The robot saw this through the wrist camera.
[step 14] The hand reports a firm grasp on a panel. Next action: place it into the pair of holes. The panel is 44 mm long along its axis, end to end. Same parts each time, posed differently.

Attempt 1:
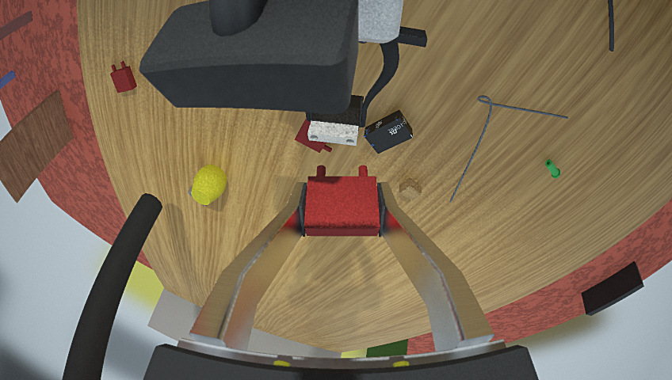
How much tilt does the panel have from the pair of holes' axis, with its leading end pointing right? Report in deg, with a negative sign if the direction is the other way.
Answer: -8

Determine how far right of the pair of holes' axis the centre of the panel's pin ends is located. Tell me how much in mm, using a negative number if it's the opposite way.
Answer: 10.1

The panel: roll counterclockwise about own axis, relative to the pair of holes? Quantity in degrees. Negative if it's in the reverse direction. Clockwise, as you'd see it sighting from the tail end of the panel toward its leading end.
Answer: 0
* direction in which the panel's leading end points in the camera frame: [0.01, -0.85, 0.53]

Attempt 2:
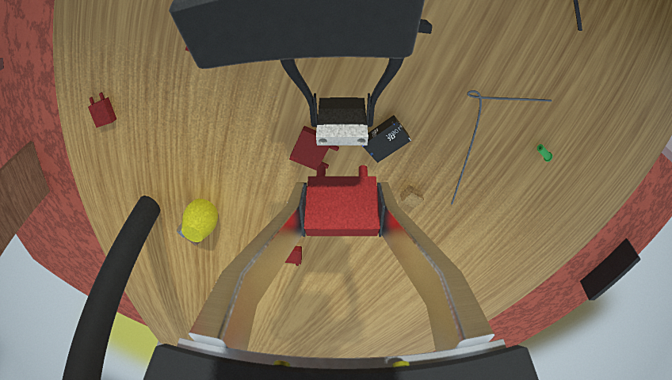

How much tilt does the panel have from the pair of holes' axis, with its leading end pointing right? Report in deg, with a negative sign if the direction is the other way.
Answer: 0

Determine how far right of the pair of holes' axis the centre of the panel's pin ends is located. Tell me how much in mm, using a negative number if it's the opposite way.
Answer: 0.0

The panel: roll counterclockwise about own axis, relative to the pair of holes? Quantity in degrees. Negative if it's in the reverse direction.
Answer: 0
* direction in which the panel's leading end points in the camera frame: [0.01, -0.85, 0.53]

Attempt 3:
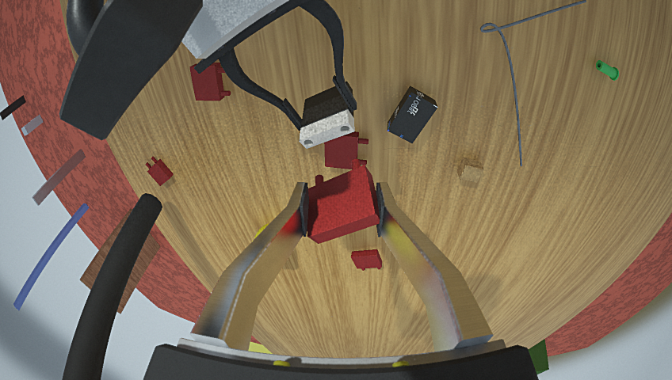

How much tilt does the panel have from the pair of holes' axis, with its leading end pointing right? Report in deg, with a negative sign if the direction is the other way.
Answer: -6

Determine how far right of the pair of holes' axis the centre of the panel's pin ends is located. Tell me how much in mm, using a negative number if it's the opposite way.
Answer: 7.3

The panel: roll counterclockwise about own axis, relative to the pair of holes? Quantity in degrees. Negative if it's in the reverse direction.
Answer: -1
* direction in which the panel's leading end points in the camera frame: [-0.09, -0.78, 0.61]

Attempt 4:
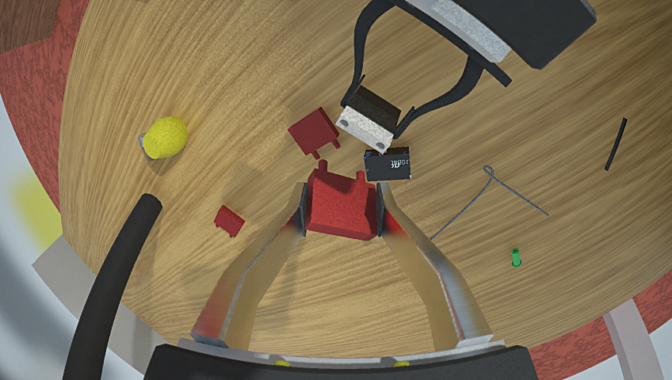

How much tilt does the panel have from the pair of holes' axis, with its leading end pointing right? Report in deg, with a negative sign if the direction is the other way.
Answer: -21

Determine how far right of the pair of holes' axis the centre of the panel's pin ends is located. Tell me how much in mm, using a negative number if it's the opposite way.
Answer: -2.3

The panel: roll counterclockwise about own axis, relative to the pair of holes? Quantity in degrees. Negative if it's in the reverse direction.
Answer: -3
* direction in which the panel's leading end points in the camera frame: [0.01, -0.85, 0.53]

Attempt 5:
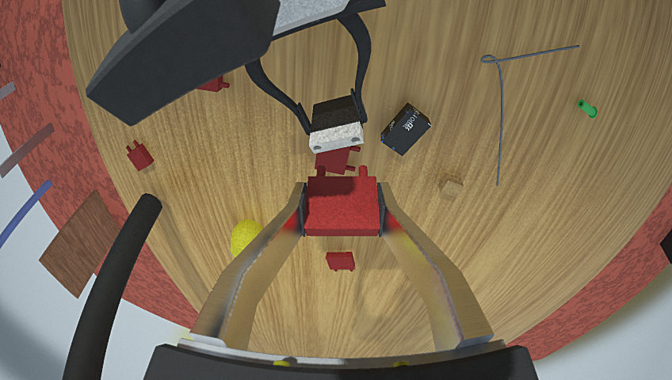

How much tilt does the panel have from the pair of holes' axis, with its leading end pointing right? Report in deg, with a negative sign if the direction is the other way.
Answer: 0

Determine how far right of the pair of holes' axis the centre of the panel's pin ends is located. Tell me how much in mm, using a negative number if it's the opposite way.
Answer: 3.8

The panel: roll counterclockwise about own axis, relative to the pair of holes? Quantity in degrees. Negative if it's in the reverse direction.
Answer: -18
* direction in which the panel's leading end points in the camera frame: [0.01, -0.85, 0.53]

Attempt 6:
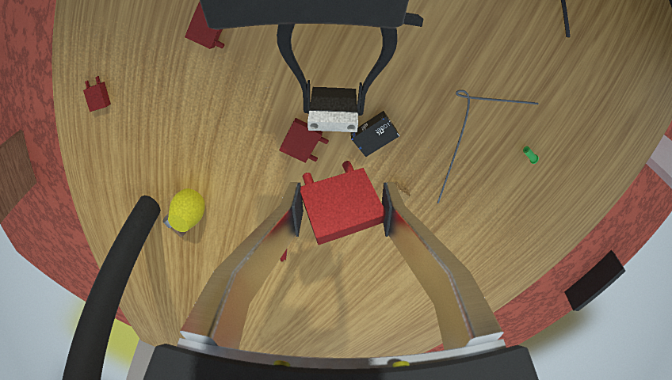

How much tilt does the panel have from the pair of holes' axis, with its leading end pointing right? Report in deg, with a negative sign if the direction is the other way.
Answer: -21

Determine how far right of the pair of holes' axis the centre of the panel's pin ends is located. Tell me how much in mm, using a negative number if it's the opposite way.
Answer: -3.0

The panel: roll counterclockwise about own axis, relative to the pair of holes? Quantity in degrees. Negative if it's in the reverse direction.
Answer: 4
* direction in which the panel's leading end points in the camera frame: [-0.34, -0.79, 0.50]

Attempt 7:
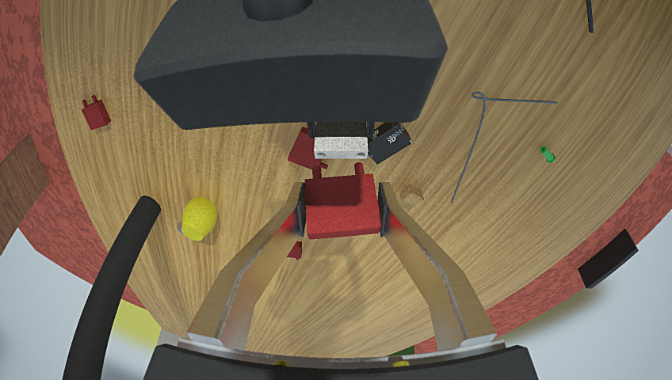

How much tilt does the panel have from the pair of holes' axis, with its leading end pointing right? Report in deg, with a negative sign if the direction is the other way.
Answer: -5

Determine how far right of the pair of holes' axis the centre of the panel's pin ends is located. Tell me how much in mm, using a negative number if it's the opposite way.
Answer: -2.2

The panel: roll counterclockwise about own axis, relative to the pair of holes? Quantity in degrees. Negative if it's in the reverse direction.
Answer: 0
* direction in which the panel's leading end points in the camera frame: [-0.09, -0.88, 0.46]

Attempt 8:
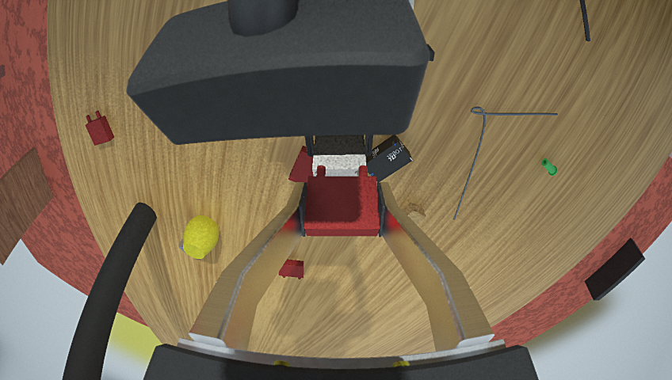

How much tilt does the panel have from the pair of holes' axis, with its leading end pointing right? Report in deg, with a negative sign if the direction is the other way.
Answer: 0

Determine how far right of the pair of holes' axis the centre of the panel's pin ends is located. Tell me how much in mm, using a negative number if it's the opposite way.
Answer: 1.7

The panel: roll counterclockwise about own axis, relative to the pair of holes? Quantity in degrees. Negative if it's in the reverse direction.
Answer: -1
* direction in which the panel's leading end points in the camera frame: [0.01, -0.85, 0.53]
